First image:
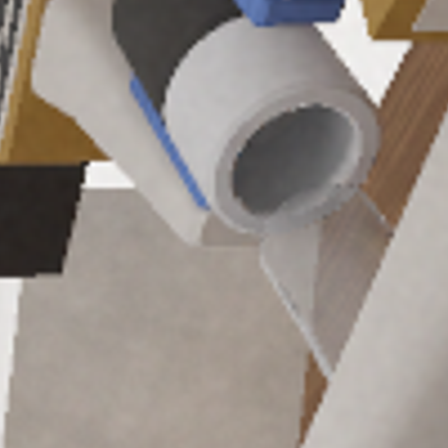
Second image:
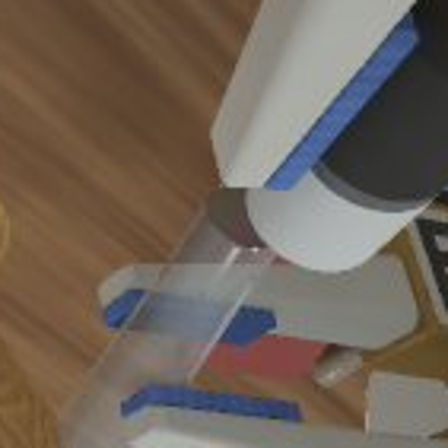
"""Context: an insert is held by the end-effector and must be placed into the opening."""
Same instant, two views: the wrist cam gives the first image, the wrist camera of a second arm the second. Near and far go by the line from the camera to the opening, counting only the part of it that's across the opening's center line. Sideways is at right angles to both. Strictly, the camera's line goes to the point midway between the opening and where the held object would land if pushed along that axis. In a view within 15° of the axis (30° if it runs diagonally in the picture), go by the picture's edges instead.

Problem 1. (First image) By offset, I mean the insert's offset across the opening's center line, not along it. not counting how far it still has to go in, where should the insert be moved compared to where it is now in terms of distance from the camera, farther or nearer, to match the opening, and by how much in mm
nearer, 3 mm
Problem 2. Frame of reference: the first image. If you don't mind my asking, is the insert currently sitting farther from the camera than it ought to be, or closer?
farther
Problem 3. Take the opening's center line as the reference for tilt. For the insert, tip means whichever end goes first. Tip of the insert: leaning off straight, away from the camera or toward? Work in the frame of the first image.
Away
